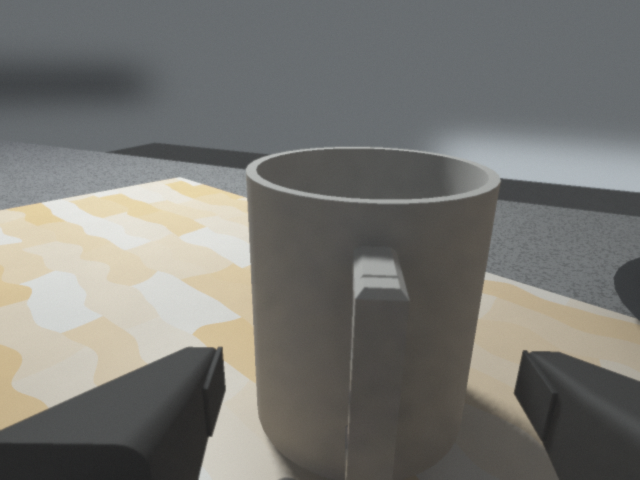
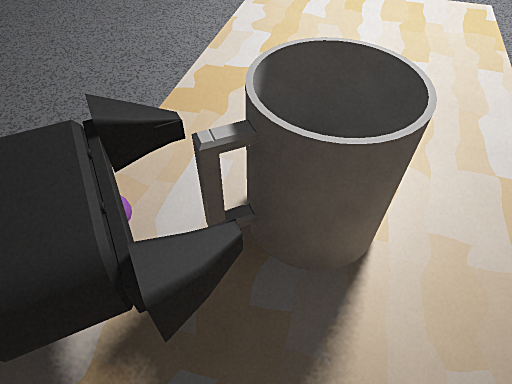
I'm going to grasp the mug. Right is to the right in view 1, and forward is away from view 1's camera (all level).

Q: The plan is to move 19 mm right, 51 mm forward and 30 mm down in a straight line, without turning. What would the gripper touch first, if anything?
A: The mug
